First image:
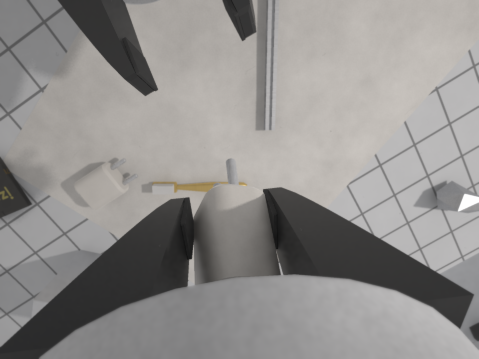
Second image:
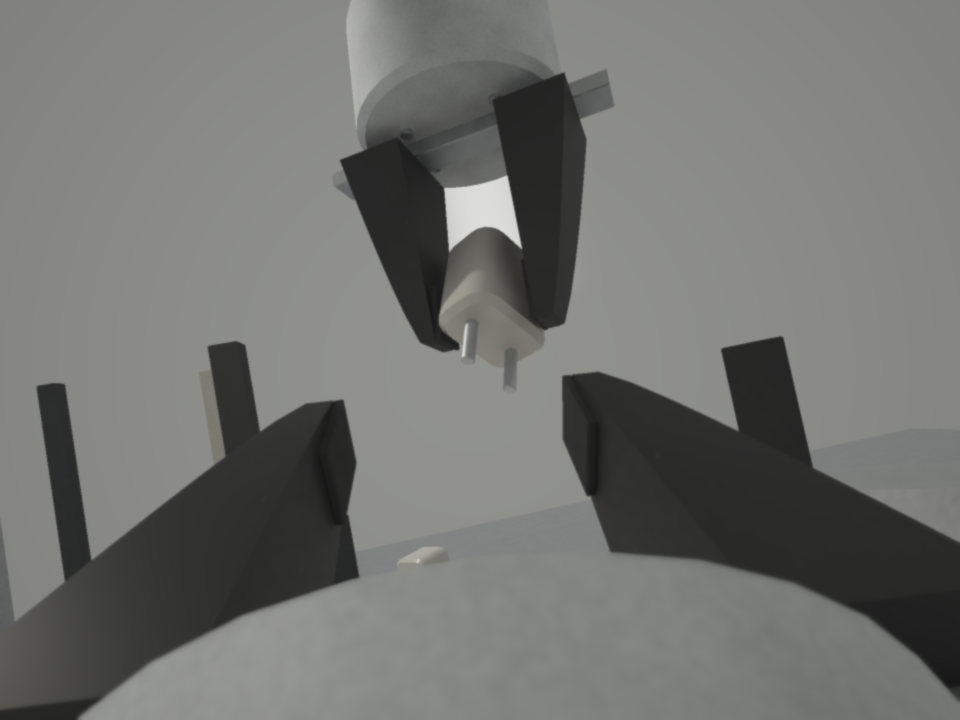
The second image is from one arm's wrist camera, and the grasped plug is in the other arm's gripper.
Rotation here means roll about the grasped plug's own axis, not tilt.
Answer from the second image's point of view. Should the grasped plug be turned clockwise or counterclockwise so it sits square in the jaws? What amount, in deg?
Clockwise, 22.7 degrees
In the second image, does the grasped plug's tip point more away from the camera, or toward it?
Toward
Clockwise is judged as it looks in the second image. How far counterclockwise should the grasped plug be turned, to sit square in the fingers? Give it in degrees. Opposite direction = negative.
-22.7
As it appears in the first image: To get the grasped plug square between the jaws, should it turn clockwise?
No
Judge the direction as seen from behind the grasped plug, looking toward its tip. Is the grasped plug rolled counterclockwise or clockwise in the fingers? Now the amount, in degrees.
Clockwise, 22.7 degrees
